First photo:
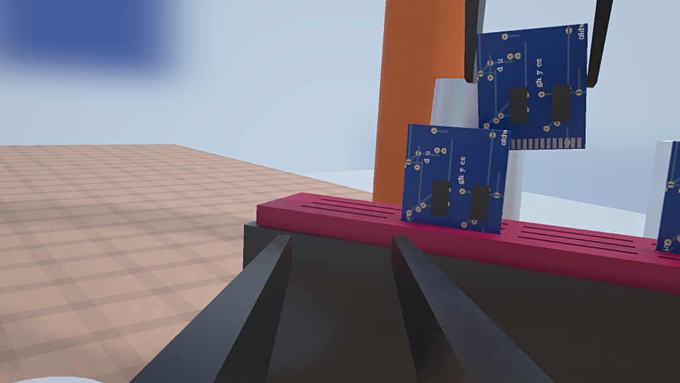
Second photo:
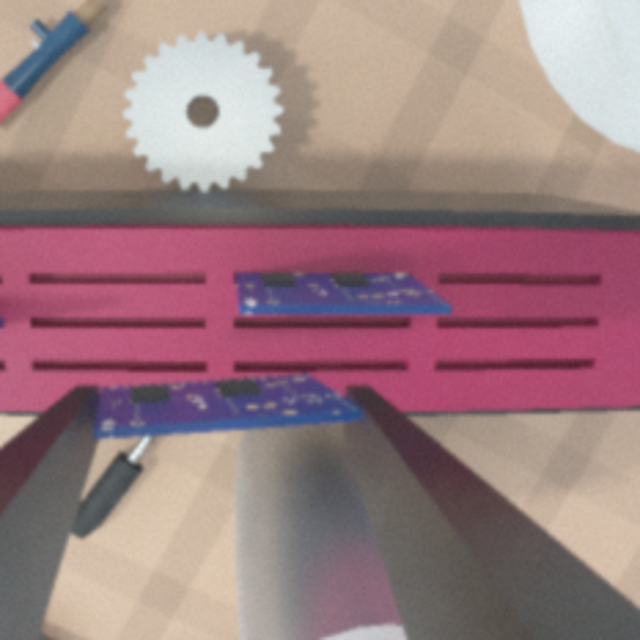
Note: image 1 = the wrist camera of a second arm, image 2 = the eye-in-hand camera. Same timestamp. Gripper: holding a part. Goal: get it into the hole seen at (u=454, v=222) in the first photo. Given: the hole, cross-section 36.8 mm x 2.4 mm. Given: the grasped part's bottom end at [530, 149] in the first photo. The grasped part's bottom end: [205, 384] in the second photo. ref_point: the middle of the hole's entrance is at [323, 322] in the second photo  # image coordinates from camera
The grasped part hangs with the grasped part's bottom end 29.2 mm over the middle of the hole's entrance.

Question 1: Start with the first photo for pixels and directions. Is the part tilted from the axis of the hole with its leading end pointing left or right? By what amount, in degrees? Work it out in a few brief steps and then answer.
Leading end at [530, 149]
30 mm back along its center line: [530, 64]
If it were straight, that would be at [540, 64]
The difference has a component of 10.3 px left
At about 3.02 px/mm, that's 10.3 / 3.02 = 3.4 mm
Its tail end leans asin(3.4 / 30) = 7° that way, so its leading end points right
=> 7° right

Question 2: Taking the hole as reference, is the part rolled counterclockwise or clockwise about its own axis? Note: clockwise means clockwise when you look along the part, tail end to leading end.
Counterclockwise

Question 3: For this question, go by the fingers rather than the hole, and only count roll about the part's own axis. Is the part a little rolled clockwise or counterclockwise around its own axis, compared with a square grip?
Counterclockwise

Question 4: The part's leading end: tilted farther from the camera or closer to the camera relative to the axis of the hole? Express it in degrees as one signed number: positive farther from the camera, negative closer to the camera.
6
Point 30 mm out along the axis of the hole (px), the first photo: [461, 142]
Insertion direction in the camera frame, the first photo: [-0.05, 0.98, 0.17]
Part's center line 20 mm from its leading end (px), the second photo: [215, 400]
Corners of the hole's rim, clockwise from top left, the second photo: [233, 316], [410, 316], [410, 328], [233, 328]
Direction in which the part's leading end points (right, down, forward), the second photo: [-0.10, -0.05, 0.99]
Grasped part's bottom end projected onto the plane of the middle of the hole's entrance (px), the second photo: [207, 348]
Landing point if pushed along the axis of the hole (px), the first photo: [521, 228]

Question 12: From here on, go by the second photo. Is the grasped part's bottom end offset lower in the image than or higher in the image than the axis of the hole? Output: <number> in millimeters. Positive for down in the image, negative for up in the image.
5.3

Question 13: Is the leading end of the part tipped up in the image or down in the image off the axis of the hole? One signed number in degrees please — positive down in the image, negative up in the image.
7

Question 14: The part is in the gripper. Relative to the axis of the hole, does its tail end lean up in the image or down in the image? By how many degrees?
7° up
